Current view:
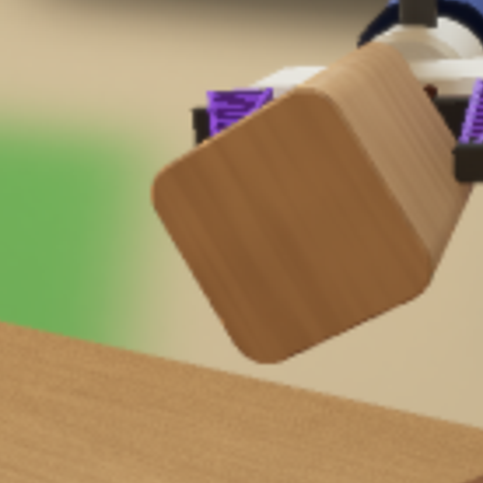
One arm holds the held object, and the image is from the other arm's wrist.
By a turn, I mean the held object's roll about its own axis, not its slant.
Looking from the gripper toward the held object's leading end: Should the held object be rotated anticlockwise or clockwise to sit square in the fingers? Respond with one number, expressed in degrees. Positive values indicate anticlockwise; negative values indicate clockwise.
28
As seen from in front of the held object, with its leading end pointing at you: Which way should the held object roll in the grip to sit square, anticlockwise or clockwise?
Clockwise
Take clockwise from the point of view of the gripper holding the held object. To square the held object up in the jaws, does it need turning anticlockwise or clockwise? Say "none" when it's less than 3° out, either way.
Anticlockwise
